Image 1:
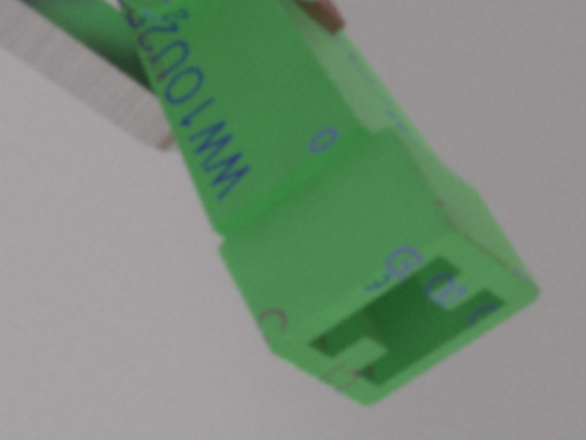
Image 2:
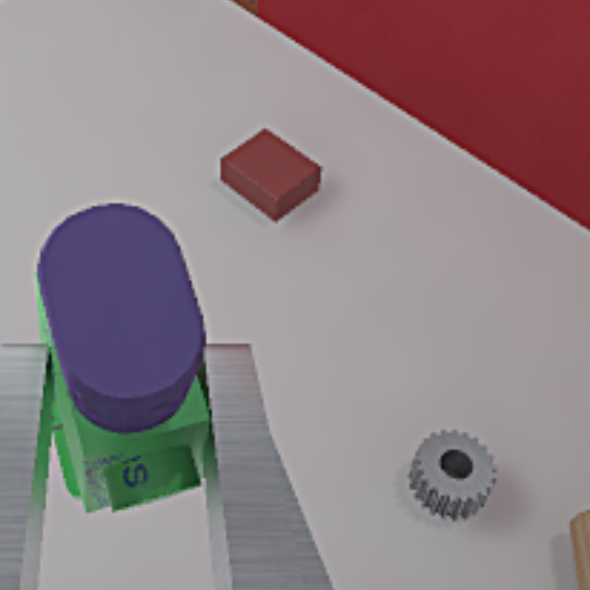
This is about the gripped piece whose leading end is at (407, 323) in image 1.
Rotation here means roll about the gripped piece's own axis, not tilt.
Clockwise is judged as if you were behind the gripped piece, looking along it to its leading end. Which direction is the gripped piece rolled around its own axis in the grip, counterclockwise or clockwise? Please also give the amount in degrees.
counterclockwise, 16°
